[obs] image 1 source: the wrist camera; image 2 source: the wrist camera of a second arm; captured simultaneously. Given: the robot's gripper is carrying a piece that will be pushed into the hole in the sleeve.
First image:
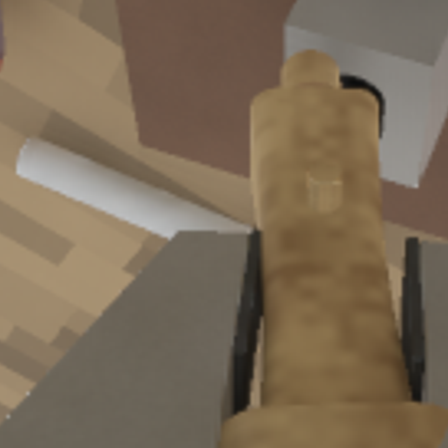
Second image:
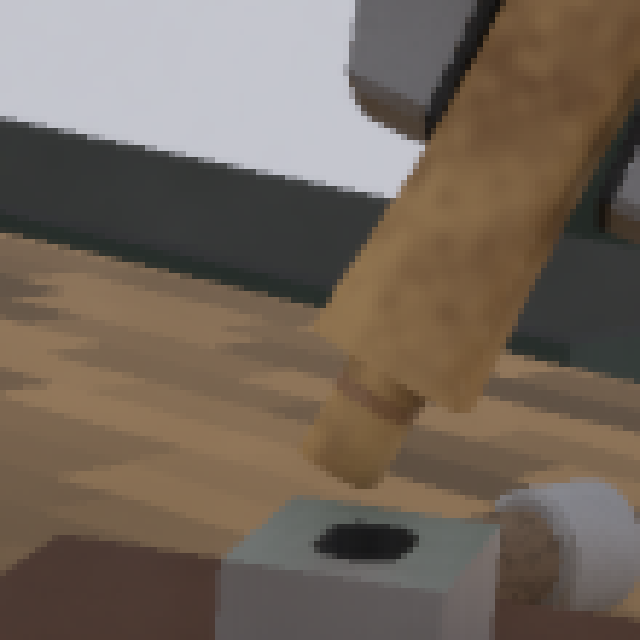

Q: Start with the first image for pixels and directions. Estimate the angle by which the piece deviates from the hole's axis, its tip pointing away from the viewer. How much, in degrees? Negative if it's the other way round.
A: 17
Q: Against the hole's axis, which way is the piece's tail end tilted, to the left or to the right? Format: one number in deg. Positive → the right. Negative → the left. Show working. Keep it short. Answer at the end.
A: Tip at (309, 88)
30 mm back along its center line: (324, 305)
If it were straight, that would be at (192, 322)
The difference has a component of 110.8 px to the right
At about 11.35 px/mm, that's 110.8 / 11.35 = 9.8 mm
Its tail end leans asin(9.8 / 30) = 19° that way, so its tip points to the left
Answer: 19
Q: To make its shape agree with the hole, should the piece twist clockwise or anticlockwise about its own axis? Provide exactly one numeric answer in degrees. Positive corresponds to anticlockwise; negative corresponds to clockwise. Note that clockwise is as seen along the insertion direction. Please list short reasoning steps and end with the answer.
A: Across its tip, its midline runs from (282, 87) to (336, 88)
Matched to the hole, that would run from (282, 87) to (336, 88)
So it's rolled about 0°
Answer: 0
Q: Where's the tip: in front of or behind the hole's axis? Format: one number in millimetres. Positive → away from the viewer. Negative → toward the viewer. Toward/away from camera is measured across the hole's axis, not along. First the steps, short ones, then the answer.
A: The first image: tip at (309, 88), hole at (354, 110)
The second image: tip at (338, 469), hole at (366, 541)
Let g be the gap along the axis, d the offset away from the first image's camera, and s the offset to the right in the first image
s ≈ -5.3 mm
In the first image it looks -0.2 mm out along the axis: 0.78 g + 0.62 d + 0.02 s = -0.2
In the second image it looks 5.2 mm out along the axis: 0.97 g - 0.23 d - 0.12 s = 5.2
Solving: g = 3.6 mm, d = -4.7 mm
Answer: -4.7
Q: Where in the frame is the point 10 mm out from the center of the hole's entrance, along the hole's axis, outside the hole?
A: (322, 179)
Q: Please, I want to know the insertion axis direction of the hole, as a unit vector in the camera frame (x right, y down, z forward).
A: [0.33, -0.77, 0.55]
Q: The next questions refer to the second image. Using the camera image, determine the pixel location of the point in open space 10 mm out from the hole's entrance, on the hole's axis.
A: (378, 406)
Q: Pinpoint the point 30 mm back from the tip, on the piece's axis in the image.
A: (539, 109)
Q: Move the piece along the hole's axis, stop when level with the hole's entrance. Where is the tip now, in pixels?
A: (334, 515)
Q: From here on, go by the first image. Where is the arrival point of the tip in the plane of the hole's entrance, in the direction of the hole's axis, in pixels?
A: (321, 64)
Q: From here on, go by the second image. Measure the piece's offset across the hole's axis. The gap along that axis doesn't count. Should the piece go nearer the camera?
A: Yes
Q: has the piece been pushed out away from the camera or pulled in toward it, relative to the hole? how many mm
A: pushed out away from the camera, 6.6 mm
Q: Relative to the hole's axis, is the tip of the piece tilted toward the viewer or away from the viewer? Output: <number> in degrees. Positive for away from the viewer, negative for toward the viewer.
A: -6
